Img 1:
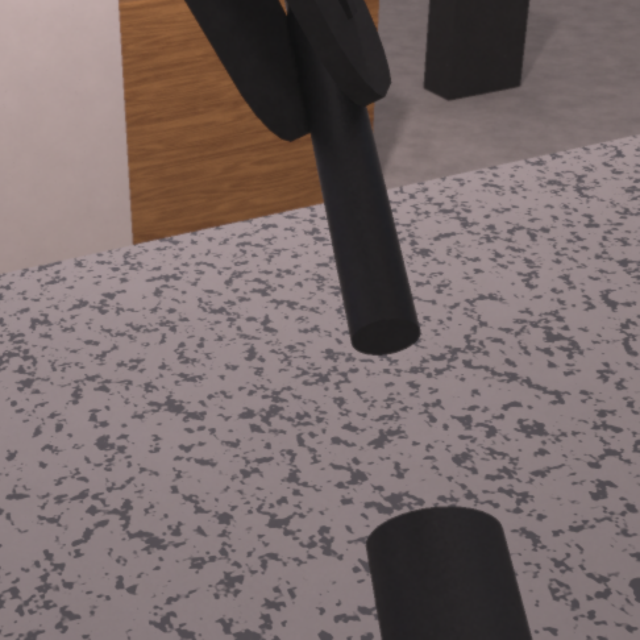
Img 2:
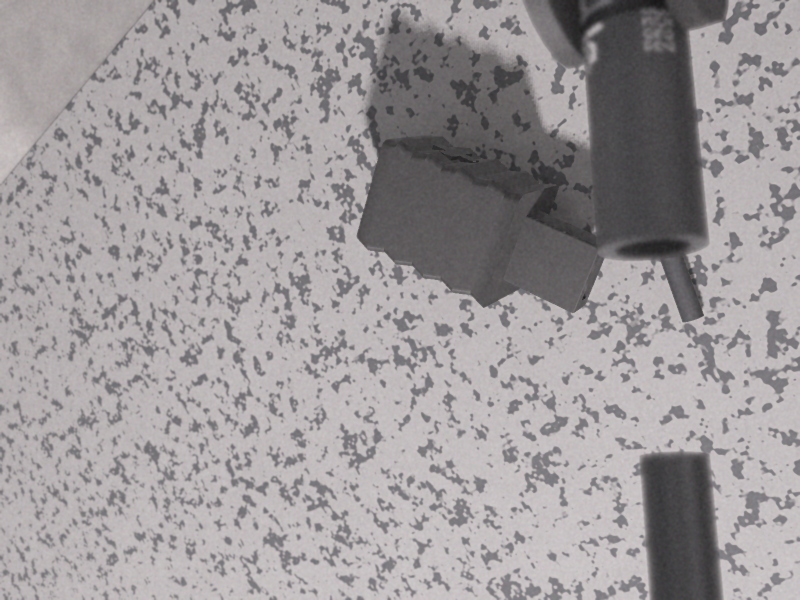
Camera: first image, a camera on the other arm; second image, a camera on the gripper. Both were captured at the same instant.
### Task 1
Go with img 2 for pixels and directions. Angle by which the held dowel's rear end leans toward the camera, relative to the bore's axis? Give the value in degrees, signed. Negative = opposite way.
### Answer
7
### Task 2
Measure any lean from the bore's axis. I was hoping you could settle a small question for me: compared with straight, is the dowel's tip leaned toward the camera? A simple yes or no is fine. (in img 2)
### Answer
No
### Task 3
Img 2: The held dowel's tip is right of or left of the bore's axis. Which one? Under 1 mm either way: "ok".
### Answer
ok
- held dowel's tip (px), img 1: (385, 337)
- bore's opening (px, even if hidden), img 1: (434, 540)
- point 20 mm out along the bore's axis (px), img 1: (387, 324)
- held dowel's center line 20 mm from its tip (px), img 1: (346, 158)
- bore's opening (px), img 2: (652, 248)
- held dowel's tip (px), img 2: (674, 455)
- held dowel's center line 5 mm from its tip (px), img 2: (679, 514)
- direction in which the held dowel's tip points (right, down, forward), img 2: [0.01, -0.96, 0.29]
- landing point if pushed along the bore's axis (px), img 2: (656, 247)
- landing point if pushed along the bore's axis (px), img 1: (428, 540)
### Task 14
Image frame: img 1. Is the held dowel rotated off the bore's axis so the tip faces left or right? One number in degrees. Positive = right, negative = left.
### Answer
0
